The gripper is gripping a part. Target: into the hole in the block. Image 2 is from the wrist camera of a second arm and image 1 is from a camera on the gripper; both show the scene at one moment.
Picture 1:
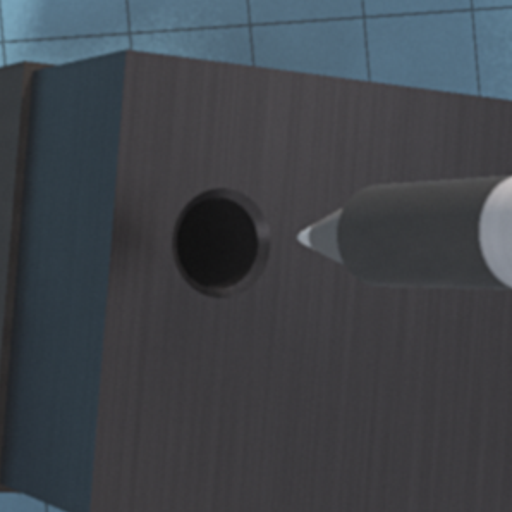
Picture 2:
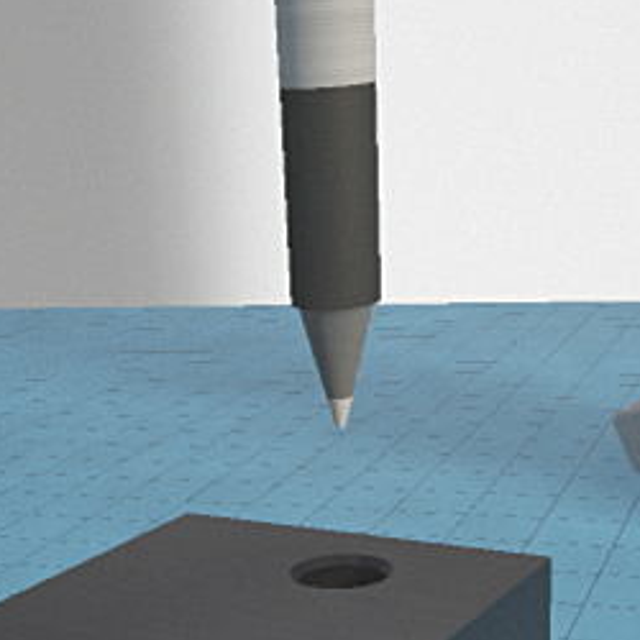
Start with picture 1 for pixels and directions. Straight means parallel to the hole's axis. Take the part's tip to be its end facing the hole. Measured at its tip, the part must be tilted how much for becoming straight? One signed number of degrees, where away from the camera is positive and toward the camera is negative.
+3°
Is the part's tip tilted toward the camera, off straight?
Yes.
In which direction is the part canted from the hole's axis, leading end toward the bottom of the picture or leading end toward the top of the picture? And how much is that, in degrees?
Down, 1 degree
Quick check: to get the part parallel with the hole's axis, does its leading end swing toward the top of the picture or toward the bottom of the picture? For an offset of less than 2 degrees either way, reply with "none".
none
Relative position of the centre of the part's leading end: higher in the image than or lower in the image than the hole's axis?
Higher
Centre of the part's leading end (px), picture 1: x=302, y=237
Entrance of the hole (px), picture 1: x=221, y=243
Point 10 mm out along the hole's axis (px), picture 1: x=254, y=244
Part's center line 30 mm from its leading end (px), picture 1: x=439, y=234
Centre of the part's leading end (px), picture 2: x=340, y=426
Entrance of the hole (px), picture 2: x=341, y=571
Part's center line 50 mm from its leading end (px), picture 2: x=326, y=46
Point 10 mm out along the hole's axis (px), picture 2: x=338, y=507
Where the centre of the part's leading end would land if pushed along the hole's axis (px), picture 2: x=346, y=573
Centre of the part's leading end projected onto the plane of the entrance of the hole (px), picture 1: x=225, y=235
